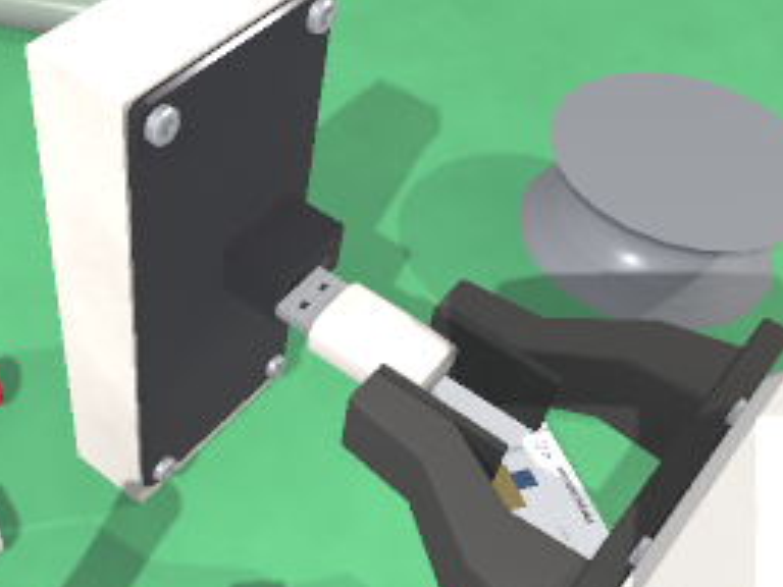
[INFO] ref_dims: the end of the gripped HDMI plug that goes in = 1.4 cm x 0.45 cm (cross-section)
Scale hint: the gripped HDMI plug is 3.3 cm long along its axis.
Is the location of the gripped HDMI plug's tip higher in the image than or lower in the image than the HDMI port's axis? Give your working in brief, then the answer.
Leading end at (296, 292), HDMI port at (309, 273)
Gap along the axis ≈ 0.2 mm
Pushed straight in, it lands at (296, 292)
Its miss has a component of 23.4 px toward the bottom of the picture
Scale that way ≈ 4.93 px/mm
Offset = 23.4 / 4.93 = 4.7 mm
=> Lower
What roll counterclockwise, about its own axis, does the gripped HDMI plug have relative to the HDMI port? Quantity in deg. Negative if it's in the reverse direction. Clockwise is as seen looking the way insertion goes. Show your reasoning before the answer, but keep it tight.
Across its leading end, its midline runs from (274, 312) to (317, 272)
Matched to the HDMI port, that would run from (275, 311) to (317, 274)
So it's rolled about 4° counterclockwise
=> 4
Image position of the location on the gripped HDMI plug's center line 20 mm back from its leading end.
(376, 343)
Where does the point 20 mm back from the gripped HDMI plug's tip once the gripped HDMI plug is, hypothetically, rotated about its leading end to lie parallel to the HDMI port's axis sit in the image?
(376, 343)
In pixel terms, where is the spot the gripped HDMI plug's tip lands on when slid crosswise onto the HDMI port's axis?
(310, 273)
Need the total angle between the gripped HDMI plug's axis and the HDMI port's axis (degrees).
0
